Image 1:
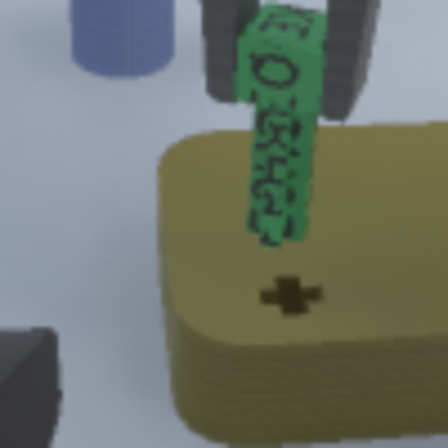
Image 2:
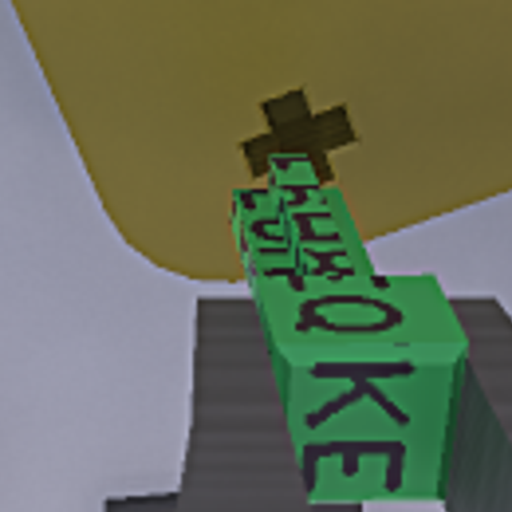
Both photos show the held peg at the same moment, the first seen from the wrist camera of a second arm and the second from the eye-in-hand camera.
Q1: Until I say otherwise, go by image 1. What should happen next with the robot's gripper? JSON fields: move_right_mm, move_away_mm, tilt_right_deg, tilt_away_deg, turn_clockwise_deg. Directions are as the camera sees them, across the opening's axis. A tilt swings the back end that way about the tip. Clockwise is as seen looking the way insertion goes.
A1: {"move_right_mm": 2.7, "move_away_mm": -0.4, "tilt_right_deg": -2, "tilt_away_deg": -2, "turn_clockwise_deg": -23}

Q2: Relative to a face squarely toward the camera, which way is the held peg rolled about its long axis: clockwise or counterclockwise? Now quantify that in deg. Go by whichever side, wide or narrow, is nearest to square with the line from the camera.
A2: Unclear from this view: probably between 35 degrees clockwise and 5 degrees clockwise. I'd look again from closer, or from another side.

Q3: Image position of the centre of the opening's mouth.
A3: [291, 294]

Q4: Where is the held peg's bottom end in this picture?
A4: [276, 233]

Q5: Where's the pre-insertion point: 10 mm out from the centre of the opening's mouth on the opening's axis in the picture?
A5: [293, 242]

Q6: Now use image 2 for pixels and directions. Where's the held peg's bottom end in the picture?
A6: [284, 203]

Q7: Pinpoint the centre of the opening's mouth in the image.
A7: [299, 144]

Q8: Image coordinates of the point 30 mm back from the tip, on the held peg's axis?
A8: [348, 385]

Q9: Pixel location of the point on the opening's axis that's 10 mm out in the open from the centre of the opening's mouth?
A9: [314, 194]

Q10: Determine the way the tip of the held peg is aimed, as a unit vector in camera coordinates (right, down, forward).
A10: [-0.03, -0.50, 0.86]

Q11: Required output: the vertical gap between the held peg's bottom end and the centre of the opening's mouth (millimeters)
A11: 11 mm

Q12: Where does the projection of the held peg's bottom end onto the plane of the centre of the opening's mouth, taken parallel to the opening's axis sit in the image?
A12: [268, 146]

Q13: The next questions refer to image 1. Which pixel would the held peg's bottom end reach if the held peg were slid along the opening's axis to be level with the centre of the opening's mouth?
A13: [274, 291]
